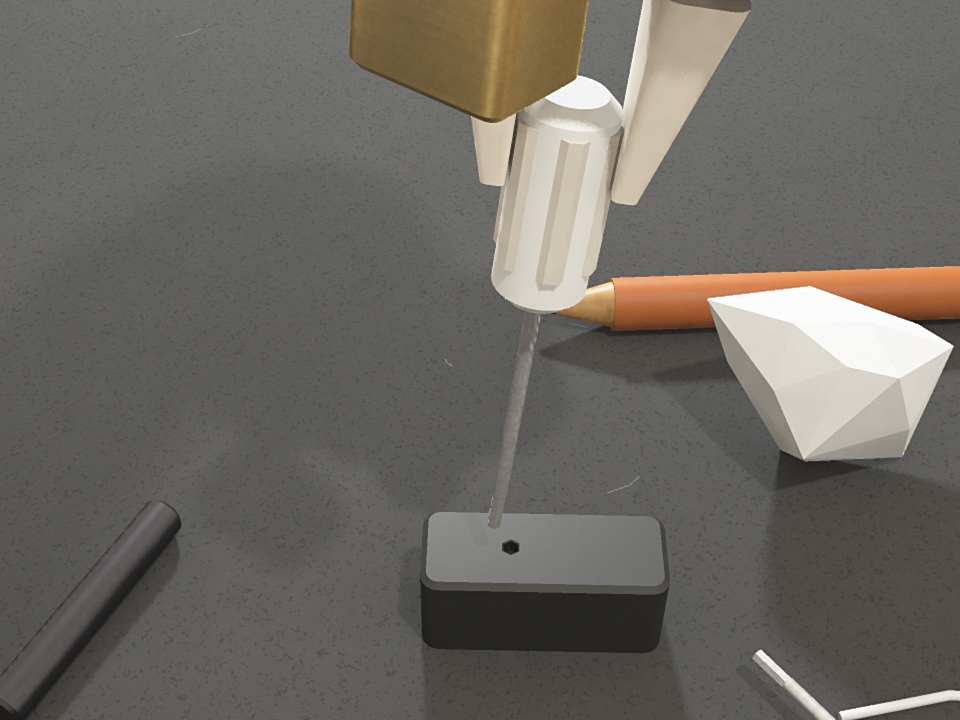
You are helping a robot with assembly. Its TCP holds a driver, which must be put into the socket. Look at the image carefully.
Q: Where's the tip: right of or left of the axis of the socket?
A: Left
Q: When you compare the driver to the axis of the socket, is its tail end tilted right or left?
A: Right
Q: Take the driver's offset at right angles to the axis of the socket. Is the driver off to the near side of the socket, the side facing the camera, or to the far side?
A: near
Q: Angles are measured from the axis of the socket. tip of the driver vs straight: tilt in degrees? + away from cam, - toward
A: -7°
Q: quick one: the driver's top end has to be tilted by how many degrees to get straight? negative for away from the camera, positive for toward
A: +7°
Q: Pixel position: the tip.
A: (493, 524)
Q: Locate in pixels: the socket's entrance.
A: (510, 547)
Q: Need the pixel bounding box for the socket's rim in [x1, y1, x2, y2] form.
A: [503, 540, 518, 553]
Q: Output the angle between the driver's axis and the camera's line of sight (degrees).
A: 46°
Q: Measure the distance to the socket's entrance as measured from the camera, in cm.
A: 34.1 cm
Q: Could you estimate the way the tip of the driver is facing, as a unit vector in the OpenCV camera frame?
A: [-0.13, 0.78, 0.61]
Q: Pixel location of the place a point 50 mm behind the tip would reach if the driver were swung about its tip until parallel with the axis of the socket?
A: (498, 375)
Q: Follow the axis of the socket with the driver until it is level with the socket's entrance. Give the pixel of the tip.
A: (492, 553)
